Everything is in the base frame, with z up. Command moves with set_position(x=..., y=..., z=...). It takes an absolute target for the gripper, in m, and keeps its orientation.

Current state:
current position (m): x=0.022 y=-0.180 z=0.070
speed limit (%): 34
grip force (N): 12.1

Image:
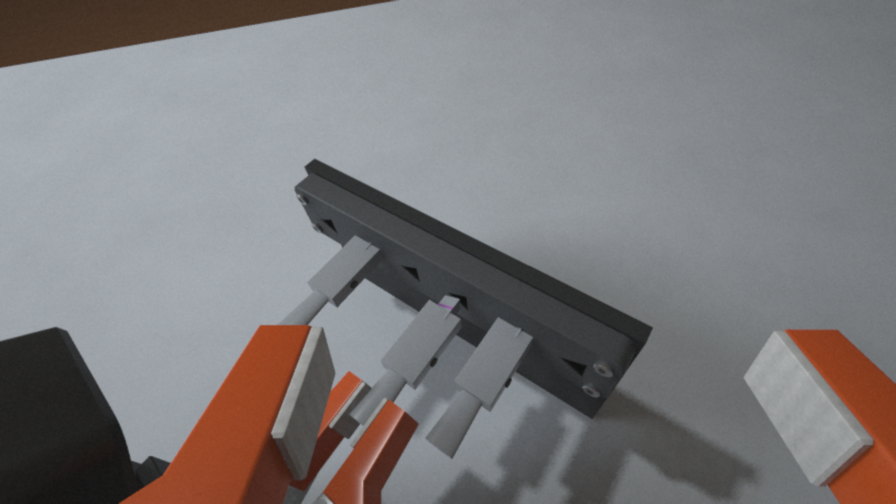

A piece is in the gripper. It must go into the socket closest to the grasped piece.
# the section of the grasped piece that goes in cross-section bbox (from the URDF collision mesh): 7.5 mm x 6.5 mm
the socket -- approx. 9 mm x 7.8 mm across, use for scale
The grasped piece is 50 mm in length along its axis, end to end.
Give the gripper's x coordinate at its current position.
0.022
